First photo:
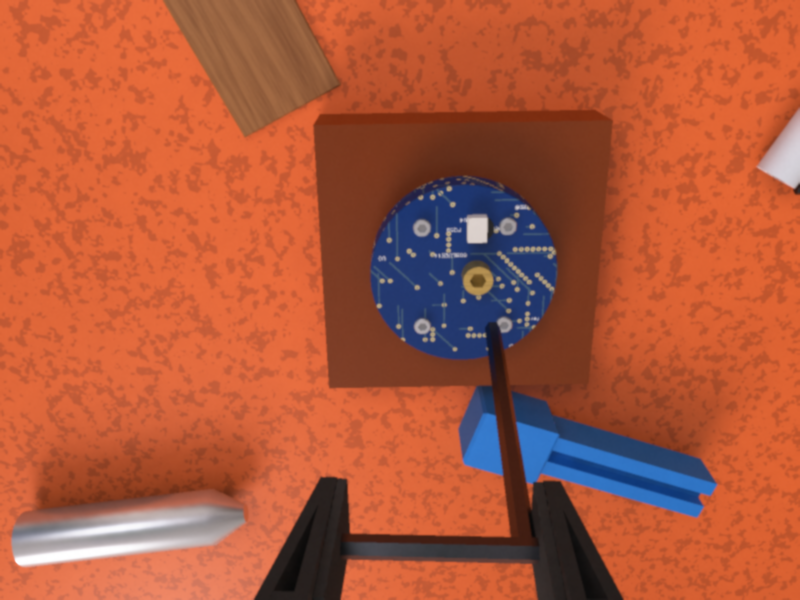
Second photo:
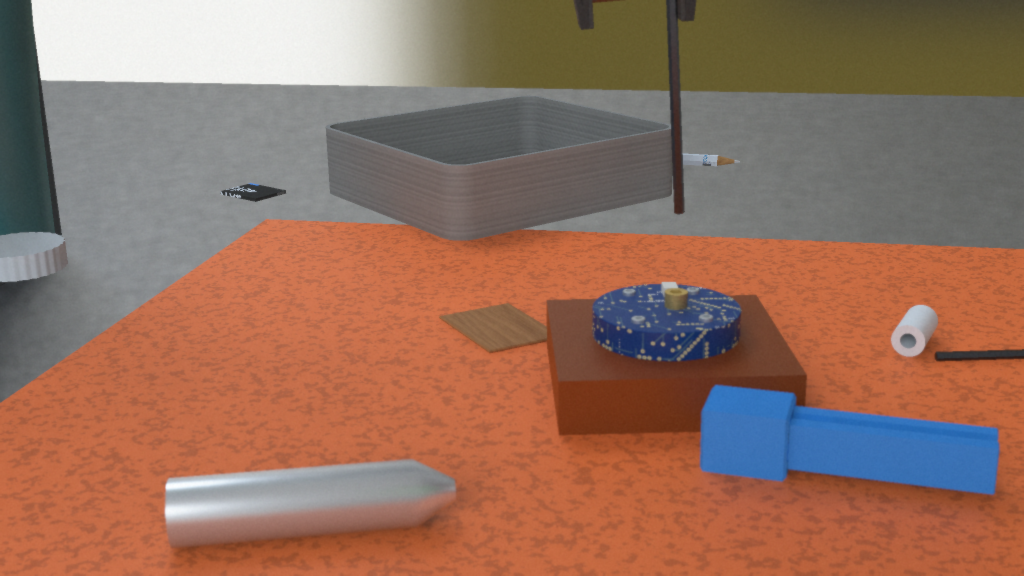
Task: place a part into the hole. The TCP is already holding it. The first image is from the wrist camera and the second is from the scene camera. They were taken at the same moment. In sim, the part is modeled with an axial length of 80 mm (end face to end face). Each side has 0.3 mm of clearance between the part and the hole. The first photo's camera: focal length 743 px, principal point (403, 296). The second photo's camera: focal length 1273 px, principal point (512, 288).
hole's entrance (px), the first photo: (478, 281)
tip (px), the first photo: (492, 327)
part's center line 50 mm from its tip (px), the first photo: (509, 443)
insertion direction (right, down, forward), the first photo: [-0.01, -0.38, 0.92]
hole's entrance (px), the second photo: (676, 291)
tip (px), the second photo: (679, 213)
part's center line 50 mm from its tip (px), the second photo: (674, 73)
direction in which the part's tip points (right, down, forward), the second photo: [0.08, 0.94, 0.32]
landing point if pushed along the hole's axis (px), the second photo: (677, 292)
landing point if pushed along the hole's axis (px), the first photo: (479, 283)
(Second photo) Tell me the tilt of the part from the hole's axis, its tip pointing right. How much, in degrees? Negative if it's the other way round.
3
